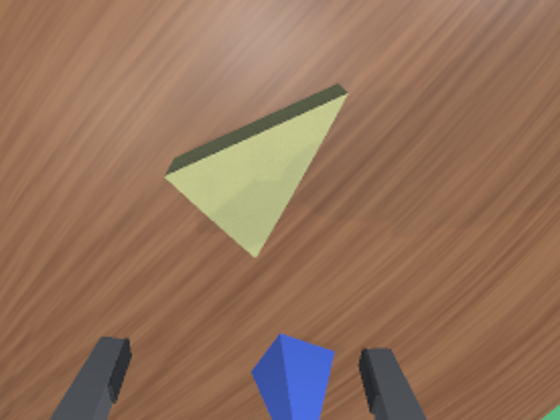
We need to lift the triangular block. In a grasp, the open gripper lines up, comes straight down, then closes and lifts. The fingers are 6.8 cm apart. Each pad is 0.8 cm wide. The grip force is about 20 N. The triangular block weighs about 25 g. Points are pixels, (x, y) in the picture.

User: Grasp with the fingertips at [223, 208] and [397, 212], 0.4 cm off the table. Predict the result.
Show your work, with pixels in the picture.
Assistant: Way in: a finger hits the triangular block at [219, 217].
Answer: A finger hits the triangular block on the way in.
